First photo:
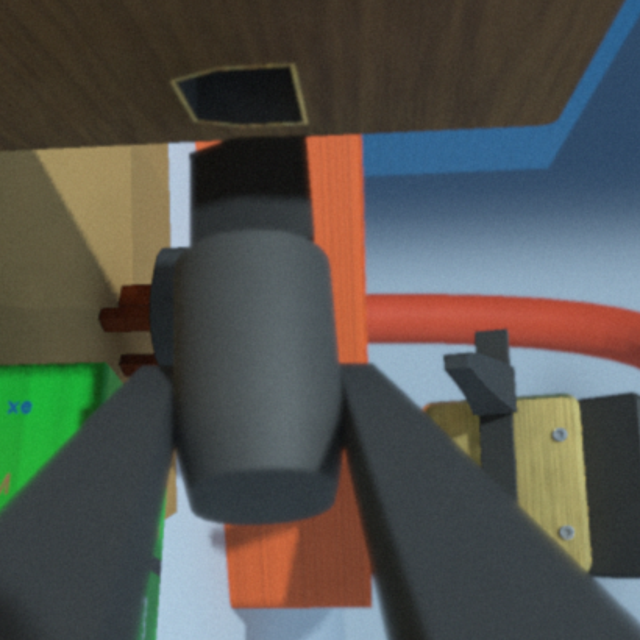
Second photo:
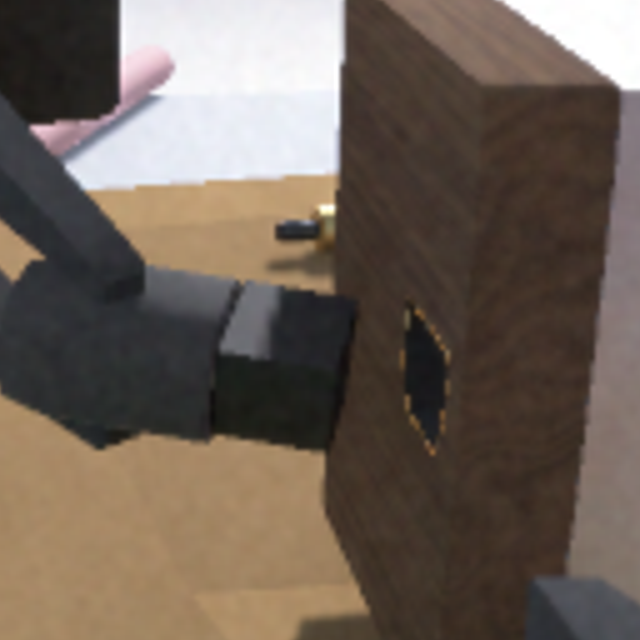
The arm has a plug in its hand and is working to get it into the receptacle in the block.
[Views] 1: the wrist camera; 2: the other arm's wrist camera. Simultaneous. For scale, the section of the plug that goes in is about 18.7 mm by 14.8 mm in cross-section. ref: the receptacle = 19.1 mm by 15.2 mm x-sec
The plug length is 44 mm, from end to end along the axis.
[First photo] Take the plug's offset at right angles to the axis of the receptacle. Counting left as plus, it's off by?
-0.7 mm

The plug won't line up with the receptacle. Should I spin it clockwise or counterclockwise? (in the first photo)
Spin it 8° counterclockwise.

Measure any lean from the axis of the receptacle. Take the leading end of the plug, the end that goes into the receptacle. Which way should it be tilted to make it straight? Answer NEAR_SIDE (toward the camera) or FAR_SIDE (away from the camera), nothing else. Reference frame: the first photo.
NEAR_SIDE

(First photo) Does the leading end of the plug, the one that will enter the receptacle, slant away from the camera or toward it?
away
